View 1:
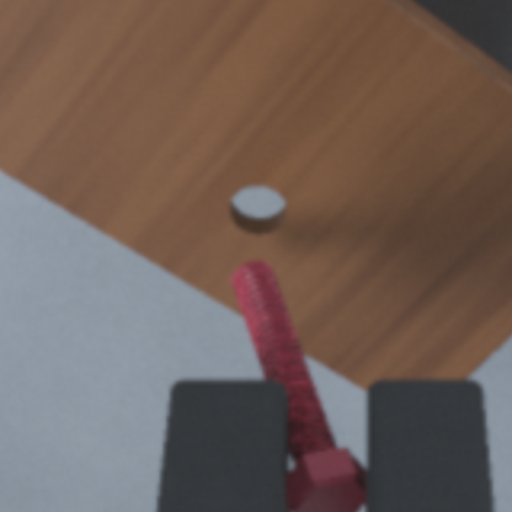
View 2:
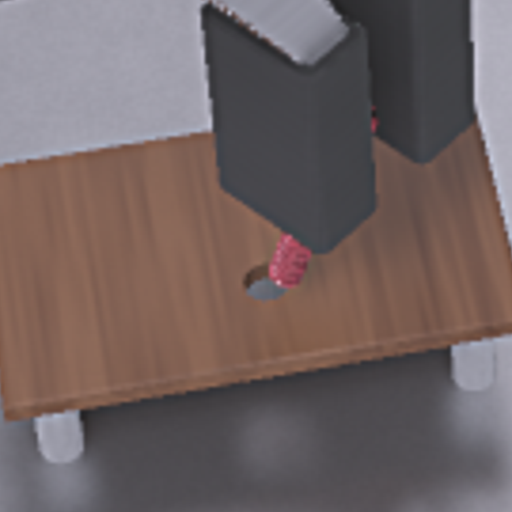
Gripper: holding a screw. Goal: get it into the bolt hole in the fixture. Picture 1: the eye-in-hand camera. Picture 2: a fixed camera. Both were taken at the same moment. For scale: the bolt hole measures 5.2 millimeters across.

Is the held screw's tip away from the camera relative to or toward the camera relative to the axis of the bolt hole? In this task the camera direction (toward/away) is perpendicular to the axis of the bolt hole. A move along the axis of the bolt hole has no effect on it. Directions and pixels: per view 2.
Toward
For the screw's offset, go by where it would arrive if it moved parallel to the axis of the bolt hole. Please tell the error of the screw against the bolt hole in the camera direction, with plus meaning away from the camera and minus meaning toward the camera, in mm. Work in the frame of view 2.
-3.0 mm
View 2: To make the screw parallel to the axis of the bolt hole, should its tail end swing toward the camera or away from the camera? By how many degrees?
Toward, 4°
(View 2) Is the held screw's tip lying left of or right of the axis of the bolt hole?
Right
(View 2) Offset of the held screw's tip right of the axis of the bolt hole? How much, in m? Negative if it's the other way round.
0.0021
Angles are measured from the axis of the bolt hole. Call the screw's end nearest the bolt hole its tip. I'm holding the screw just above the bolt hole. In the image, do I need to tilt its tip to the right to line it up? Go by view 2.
Yes
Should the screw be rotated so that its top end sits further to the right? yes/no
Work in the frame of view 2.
no
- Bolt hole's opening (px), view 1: (258, 210)
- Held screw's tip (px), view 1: (252, 275)
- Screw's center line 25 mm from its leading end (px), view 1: (326, 487)
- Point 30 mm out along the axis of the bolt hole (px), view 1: (243, 429)
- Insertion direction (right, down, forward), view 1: [0.00, -0.67, 0.75]
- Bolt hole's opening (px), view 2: (266, 282)
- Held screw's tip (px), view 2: (285, 275)
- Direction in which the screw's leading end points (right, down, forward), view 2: [-0.30, 0.72, 0.63]
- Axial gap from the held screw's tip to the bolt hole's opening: 0.0049 m
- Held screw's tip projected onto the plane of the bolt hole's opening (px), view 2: (287, 301)
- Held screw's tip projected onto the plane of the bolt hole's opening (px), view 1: (254, 244)
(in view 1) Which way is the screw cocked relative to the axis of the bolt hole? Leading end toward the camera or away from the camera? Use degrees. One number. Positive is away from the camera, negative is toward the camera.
-8
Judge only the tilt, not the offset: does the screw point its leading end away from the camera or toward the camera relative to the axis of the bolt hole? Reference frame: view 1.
Toward
